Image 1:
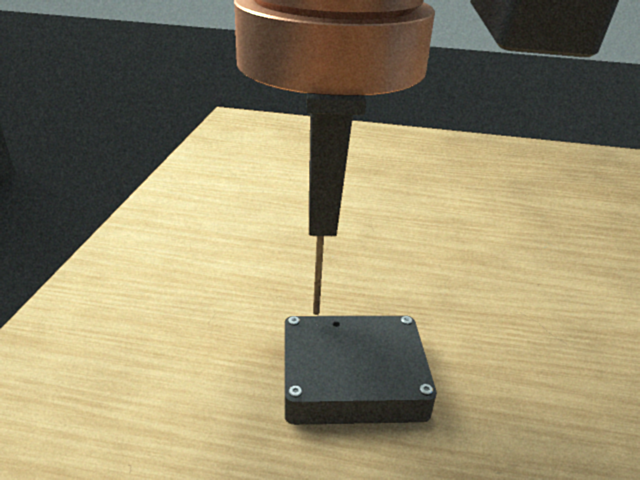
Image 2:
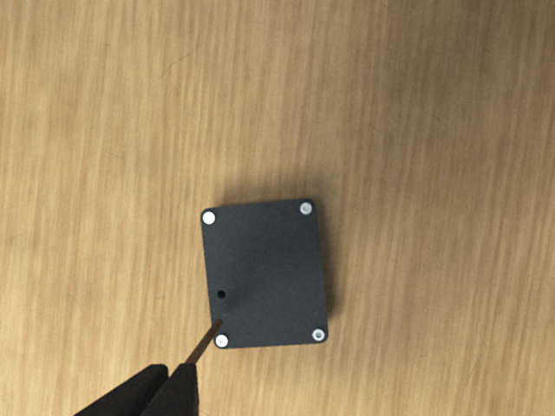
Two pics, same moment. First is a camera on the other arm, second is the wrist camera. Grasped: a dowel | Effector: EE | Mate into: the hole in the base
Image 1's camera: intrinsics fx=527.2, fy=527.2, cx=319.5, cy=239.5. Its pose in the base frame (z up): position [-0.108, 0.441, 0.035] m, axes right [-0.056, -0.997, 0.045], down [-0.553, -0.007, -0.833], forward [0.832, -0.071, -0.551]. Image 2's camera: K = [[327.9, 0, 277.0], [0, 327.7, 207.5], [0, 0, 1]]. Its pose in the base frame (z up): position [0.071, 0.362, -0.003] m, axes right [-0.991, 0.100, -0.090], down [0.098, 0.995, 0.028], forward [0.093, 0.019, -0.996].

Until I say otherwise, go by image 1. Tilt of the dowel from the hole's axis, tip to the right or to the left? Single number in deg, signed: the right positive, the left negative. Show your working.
Tip at [316, 312]
50 mm back along its center line: [320, 240]
If it were straight, that would be at [320, 240]
The difference has a component of 0.0 px to the right
At about 1.9 px/mm, that's 0.0 / 1.9 = 0.0 mm
Its tail end leans asin(0.0 / 50) = 0° that way
So: 0
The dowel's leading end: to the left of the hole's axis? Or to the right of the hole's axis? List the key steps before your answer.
Tip at [316, 312], hole at [336, 324]
Gap along the axis ≈ 8.7 mm
Pushed straight in, it lands at [315, 324]
Its miss has a component of 20.6 px to the left
Scale that way ≈ 1.7 px/mm
Offset = 20.6 / 1.7 = 12.1 mm
So: Left
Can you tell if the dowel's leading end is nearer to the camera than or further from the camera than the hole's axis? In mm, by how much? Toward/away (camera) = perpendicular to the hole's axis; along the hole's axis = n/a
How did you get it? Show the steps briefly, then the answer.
Image 1: tip at [316, 312], hole at [336, 324]
Image 2: tip at [219, 322], hole at [221, 294]
Let g be the gap along the axis, d the offset away from image 1's camera, and s the offset to the right in image 1
s ≈ -12.1 mm
In image 1 it looks 5.4 mm out along the axis: 0.74 g + 0.67 d + 0.02 s = 5.4
In image 2 it looks 8.8 mm across the axis (right is positive): -0.75 d - 0.66 s = 8.8
Solving: g = 8.6 mm, d = -1.1 mm
So: Nearer, 1.1 mm
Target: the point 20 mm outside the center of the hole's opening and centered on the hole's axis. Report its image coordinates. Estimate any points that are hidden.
[338, 297]
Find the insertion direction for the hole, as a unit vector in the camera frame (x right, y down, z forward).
[-0.04, 0.83, 0.55]
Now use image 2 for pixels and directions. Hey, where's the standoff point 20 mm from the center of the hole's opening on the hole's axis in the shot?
[210, 306]
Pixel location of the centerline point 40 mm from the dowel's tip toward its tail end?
[192, 359]
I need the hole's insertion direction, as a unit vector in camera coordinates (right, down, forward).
[0.09, -0.03, 1.00]
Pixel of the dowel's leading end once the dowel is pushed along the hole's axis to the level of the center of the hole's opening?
[223, 316]
